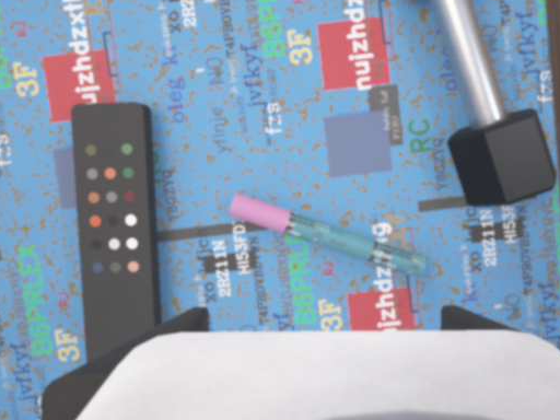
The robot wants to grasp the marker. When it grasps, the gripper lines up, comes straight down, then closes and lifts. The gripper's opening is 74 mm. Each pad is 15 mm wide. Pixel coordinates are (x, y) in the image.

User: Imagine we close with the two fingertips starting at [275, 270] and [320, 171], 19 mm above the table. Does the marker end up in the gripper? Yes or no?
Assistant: No
